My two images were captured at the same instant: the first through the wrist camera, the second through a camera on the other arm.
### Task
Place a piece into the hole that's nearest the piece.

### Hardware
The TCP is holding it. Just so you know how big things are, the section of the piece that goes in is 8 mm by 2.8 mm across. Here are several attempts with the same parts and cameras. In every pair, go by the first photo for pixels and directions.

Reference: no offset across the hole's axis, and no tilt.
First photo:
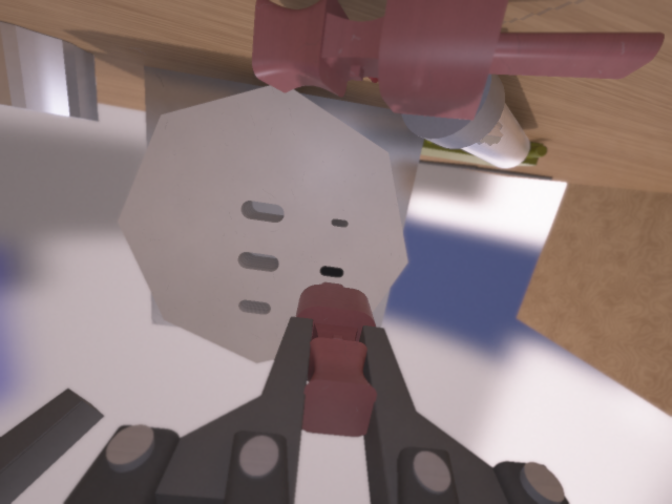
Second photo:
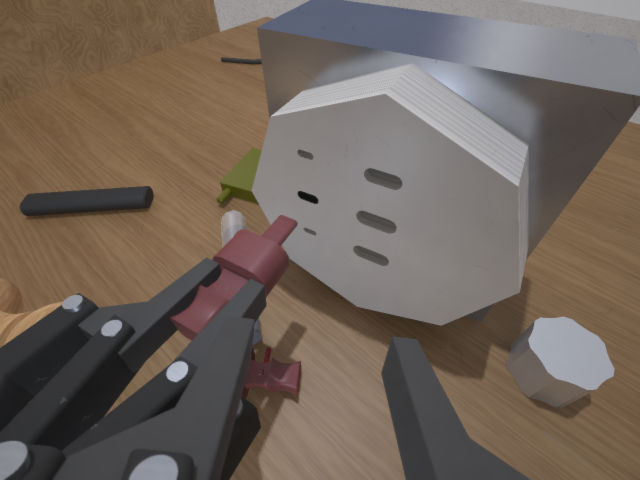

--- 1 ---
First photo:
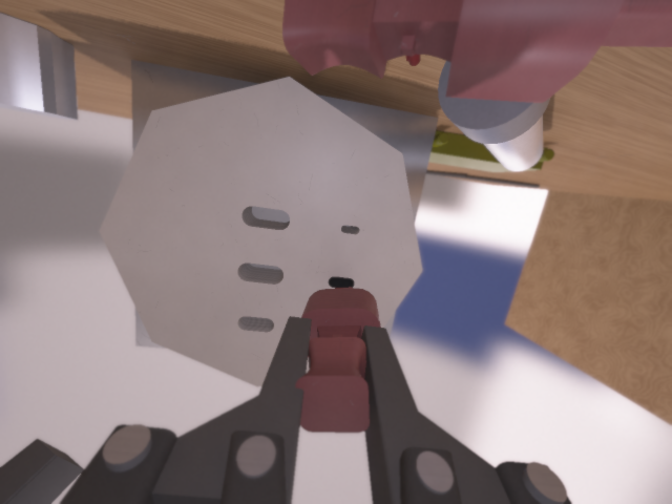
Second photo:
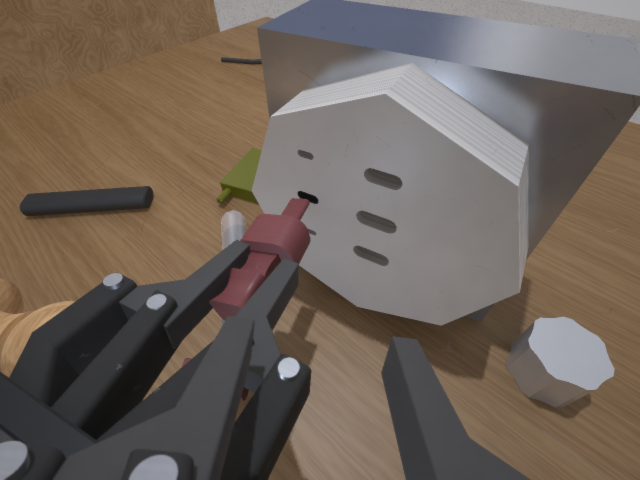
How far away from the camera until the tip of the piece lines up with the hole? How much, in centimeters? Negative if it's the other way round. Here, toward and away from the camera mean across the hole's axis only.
-0.14
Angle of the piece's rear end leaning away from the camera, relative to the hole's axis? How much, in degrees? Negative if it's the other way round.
-3
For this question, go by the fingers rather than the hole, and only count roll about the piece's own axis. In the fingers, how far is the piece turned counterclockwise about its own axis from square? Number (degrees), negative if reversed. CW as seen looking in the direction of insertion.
12
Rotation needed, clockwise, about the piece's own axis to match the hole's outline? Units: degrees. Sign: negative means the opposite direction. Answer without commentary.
12
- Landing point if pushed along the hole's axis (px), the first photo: (342, 286)
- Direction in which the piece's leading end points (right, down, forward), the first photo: [0.07, -0.23, 0.97]

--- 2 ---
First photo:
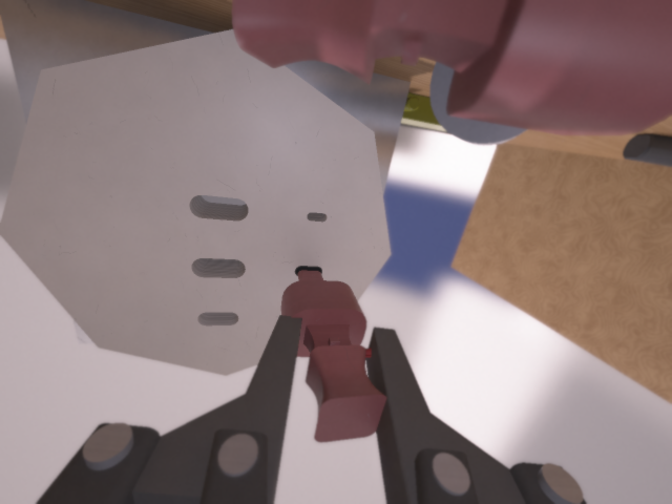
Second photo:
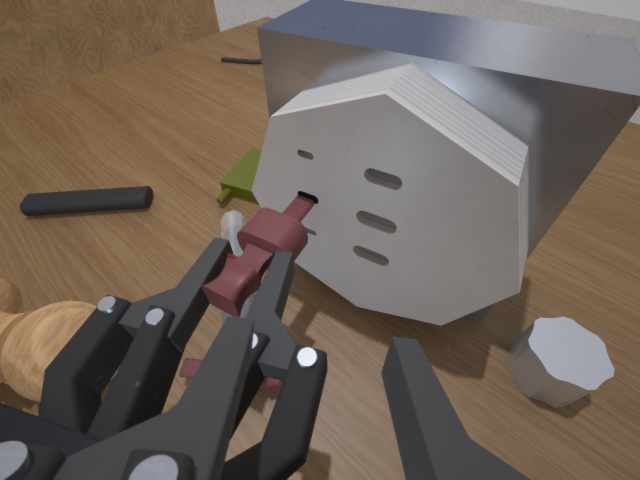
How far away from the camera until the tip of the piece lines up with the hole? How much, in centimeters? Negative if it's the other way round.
0.00
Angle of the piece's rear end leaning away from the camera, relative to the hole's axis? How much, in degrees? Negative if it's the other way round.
0
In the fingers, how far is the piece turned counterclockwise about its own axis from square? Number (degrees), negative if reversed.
-1
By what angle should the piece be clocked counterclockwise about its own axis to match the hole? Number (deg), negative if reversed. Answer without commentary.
0
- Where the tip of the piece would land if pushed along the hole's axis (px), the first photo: (308, 271)
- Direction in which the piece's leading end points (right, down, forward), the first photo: [-0.22, -0.42, 0.88]

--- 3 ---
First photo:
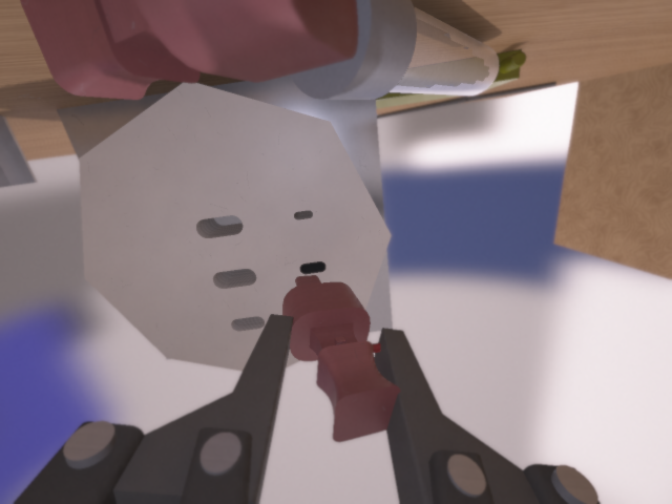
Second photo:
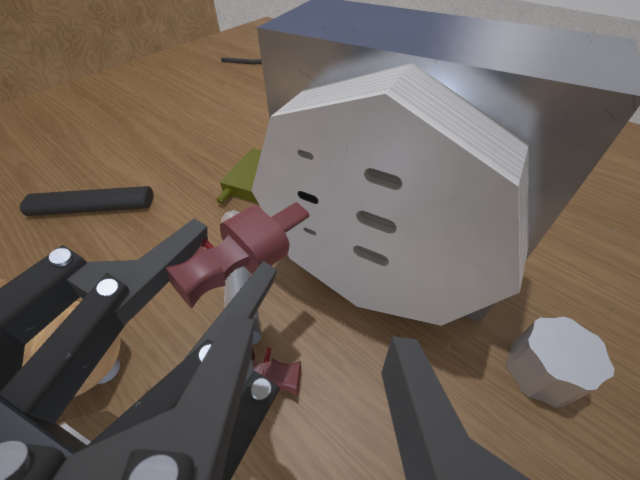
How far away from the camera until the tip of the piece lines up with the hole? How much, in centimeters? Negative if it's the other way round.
-0.10
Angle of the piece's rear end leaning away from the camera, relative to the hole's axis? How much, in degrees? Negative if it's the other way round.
0
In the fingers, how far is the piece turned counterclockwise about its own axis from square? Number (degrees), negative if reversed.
5
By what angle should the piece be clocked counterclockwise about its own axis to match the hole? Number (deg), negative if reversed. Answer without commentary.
12
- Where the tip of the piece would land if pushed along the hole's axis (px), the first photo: (307, 270)
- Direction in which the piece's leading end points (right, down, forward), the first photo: [-0.29, -0.37, 0.88]

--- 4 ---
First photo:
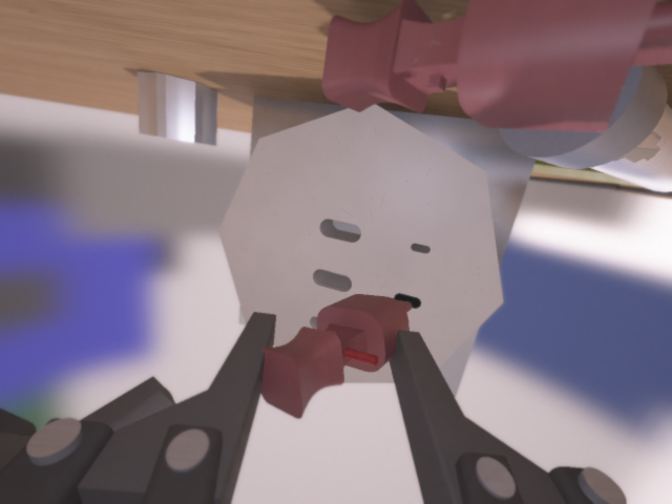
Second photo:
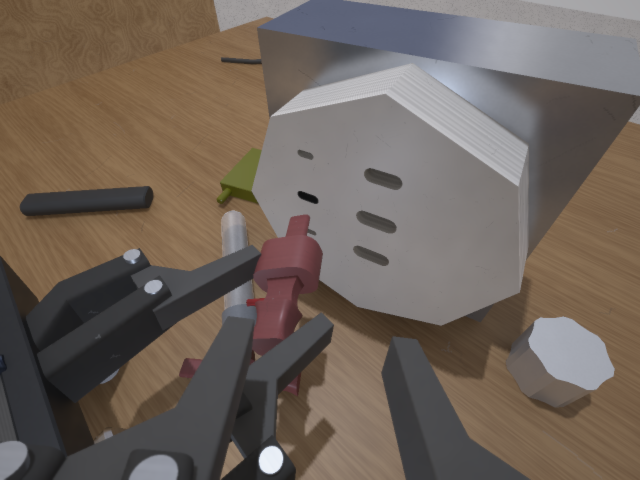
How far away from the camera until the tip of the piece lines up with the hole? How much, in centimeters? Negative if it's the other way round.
0.21
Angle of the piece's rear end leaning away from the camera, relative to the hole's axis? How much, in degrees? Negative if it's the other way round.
-1
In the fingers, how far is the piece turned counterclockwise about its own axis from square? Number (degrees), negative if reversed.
18
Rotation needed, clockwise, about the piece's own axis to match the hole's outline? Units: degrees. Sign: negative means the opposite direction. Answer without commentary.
18
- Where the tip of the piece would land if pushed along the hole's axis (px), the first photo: (402, 294)
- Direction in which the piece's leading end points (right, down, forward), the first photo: [0.63, -0.12, 0.77]

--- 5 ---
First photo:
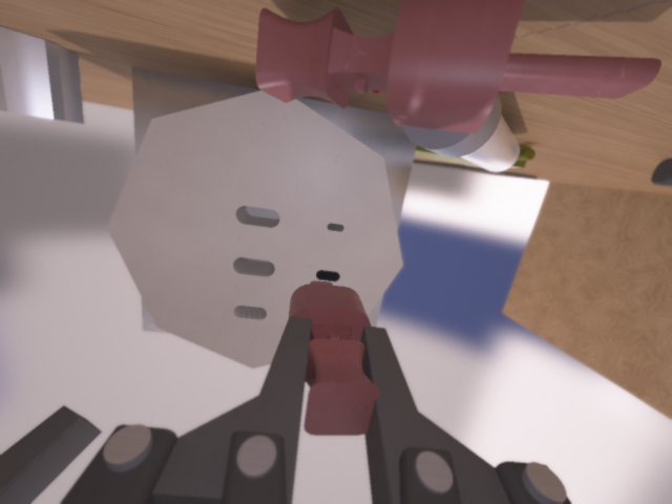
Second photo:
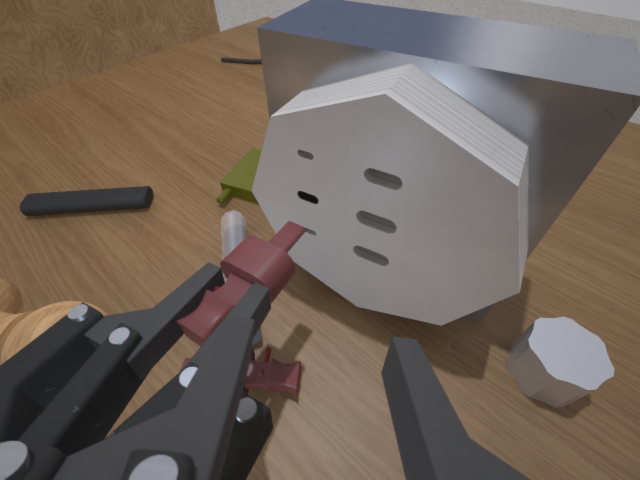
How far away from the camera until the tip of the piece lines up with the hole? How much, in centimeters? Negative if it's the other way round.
0.26
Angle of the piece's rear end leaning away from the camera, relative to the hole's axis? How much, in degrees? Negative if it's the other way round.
1
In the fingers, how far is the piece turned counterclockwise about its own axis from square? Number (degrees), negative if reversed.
1
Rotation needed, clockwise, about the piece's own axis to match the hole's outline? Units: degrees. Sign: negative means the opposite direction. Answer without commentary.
1
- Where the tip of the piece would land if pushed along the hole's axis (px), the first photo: (320, 270)
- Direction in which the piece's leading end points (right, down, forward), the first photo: [-0.11, -0.30, 0.95]
